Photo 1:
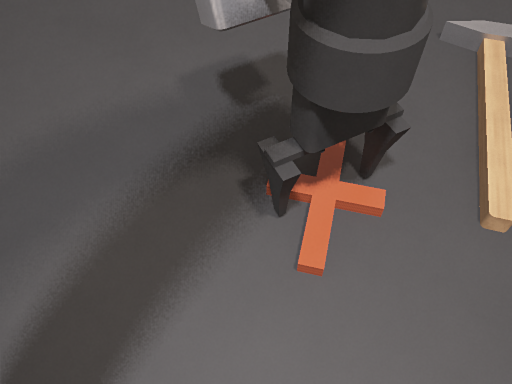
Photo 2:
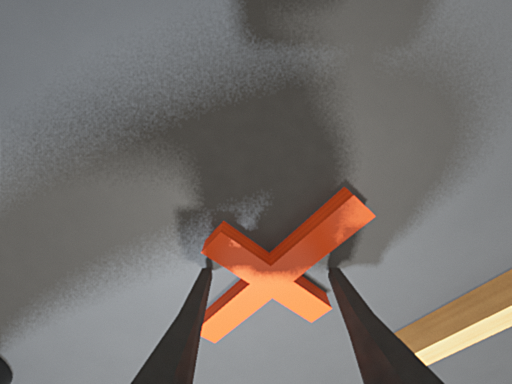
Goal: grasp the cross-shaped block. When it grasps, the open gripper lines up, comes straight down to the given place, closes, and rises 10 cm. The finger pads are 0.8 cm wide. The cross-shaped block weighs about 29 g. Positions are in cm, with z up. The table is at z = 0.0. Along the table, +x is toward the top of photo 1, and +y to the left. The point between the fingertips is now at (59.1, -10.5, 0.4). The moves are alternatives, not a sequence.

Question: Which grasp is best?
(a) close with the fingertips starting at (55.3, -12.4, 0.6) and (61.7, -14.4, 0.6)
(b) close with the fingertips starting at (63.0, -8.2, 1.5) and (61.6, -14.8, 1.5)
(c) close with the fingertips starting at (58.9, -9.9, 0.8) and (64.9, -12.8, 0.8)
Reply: (a)

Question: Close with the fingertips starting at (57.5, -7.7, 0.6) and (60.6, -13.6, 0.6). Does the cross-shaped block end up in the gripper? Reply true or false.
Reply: true

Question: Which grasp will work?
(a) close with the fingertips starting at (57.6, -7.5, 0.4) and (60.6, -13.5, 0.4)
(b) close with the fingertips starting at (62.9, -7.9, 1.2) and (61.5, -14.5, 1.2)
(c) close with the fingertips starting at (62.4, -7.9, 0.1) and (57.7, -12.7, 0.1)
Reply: (a)

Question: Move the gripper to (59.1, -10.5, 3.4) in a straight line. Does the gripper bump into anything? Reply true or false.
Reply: false

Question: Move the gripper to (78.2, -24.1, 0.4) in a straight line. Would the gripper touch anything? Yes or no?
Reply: Yes

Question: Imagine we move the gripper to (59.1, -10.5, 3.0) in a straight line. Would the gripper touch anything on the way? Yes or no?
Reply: No
